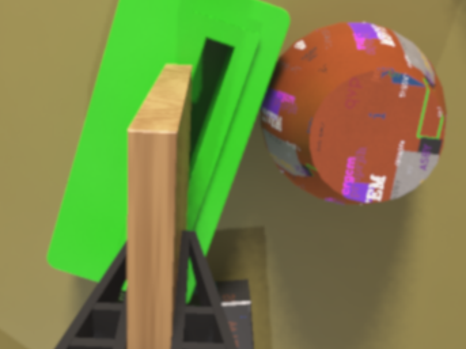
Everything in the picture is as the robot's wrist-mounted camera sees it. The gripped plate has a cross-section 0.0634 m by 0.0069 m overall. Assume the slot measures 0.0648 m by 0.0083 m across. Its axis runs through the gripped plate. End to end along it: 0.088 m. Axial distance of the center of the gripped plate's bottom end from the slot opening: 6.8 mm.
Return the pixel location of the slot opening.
(184, 151)
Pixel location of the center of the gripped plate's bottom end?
(175, 178)
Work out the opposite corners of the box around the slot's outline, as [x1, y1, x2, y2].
[138, 37, 235, 254]
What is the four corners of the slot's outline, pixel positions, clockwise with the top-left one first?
(206, 37), (235, 47), (164, 254), (138, 246)
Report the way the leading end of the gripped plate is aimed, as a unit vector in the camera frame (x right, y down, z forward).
[0.01, -0.31, 0.95]
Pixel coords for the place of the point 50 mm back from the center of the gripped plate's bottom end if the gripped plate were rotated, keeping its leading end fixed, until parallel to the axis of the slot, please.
(162, 242)
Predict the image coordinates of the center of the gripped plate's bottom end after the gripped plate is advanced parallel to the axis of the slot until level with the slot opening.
(177, 172)
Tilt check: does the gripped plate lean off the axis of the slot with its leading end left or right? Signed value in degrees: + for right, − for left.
0
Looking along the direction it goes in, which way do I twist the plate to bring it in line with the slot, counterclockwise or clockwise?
Twist it 16° clockwise.
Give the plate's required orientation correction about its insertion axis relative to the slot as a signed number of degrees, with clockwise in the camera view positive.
16°
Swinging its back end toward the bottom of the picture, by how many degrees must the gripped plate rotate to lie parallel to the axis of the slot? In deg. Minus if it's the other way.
0
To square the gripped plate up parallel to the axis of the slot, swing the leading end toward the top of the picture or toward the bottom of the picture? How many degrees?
0 degrees
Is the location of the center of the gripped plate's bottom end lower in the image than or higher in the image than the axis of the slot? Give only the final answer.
lower
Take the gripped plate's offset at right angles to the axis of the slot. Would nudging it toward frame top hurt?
No
